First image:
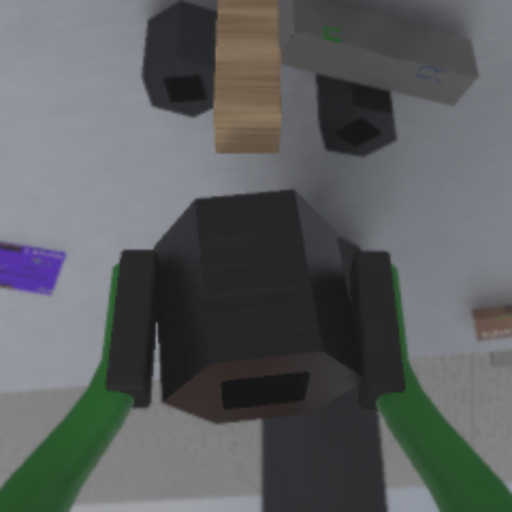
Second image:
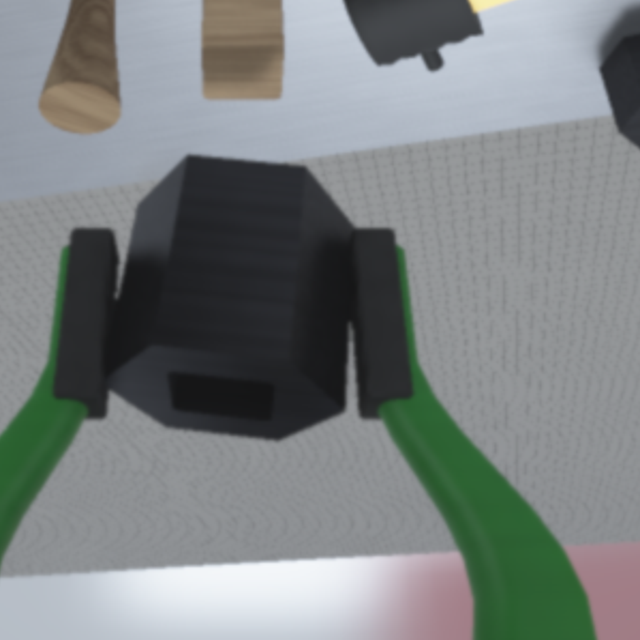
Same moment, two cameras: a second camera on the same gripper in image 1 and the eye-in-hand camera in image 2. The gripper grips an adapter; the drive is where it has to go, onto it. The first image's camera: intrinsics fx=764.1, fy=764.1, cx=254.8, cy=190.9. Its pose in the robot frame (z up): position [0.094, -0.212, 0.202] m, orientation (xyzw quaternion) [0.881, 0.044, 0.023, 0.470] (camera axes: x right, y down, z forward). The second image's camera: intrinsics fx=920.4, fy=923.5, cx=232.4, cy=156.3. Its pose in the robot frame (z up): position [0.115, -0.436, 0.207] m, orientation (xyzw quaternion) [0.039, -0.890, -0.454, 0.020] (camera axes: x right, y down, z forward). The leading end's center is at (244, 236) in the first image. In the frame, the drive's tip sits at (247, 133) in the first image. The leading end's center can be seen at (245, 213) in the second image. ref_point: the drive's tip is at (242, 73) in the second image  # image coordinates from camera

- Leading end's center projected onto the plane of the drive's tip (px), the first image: (245, 125)
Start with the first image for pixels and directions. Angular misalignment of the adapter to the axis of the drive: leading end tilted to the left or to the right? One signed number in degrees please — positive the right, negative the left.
-7
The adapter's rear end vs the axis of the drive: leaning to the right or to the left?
Right
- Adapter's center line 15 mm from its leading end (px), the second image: (233, 308)
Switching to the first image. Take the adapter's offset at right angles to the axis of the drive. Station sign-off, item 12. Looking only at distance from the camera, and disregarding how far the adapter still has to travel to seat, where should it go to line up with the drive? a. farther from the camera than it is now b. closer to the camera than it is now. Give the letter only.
a
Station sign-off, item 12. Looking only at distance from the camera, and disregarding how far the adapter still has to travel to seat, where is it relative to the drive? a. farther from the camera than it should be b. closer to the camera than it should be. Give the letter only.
b
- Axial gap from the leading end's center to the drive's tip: 24.3 mm
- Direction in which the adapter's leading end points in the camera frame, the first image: [-0.12, -0.83, 0.55]
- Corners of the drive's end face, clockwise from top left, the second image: (200, 45), (285, 45), (281, 99), (202, 99)
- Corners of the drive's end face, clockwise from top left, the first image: (213, 112), (281, 112), (279, 153), (215, 153)
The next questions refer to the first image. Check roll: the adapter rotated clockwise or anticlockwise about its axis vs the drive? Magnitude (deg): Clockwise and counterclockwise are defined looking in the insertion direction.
0°
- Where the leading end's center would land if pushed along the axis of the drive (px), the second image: (244, 83)
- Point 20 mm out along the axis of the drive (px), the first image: (246, 222)
